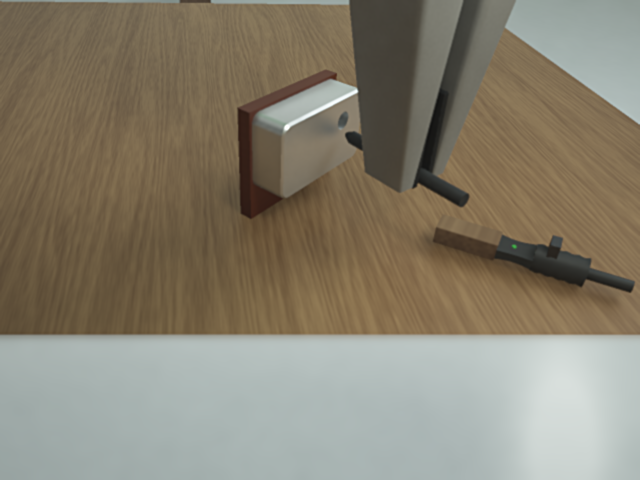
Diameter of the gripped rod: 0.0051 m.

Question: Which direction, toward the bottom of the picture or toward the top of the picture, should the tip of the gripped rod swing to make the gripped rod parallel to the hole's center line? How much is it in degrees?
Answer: down, 6°

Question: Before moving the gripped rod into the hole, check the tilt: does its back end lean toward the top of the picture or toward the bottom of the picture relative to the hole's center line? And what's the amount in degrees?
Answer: down, 6°

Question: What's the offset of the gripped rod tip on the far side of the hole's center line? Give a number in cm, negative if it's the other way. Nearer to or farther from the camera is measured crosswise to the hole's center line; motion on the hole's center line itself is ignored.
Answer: 0.25

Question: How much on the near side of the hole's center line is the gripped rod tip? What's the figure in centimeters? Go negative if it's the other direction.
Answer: -0.25

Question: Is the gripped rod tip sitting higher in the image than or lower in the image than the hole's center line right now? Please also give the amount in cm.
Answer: lower, 0.43 cm

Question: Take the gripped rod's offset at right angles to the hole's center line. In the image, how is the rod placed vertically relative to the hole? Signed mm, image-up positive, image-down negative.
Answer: -4.3 mm

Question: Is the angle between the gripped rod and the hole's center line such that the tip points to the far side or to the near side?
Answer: far side

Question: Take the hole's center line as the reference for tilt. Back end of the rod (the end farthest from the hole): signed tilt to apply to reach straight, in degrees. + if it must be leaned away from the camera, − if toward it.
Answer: 10°

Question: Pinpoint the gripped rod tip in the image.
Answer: (346, 134)

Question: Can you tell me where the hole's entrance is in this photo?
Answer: (343, 120)

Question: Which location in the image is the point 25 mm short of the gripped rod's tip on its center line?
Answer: (395, 161)

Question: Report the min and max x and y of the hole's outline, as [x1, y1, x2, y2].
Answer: [337, 111, 348, 129]

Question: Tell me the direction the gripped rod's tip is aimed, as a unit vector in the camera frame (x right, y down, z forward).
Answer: [-0.66, -0.49, 0.57]

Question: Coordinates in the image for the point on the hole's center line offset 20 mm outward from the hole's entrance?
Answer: (388, 137)

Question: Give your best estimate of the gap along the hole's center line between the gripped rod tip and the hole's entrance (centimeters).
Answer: 0.22 cm

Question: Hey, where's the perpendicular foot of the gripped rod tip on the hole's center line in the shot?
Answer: (348, 122)

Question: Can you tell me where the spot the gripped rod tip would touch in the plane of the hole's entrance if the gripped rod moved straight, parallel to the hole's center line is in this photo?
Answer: (342, 132)
